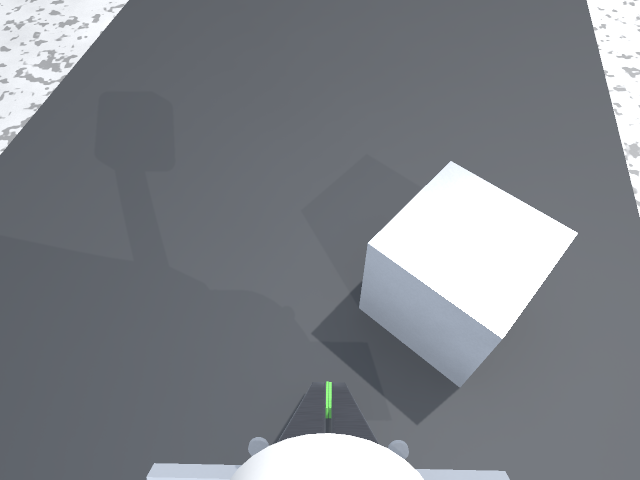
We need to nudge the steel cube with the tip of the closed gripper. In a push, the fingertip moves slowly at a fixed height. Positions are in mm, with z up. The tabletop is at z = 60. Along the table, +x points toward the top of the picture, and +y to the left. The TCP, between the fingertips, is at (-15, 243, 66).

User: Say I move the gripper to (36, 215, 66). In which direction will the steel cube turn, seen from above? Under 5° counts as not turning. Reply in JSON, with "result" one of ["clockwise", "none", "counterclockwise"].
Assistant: {"result": "clockwise"}

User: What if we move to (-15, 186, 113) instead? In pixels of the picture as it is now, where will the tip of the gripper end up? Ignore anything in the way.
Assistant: (518, 342)

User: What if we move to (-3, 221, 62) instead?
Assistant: (382, 361)
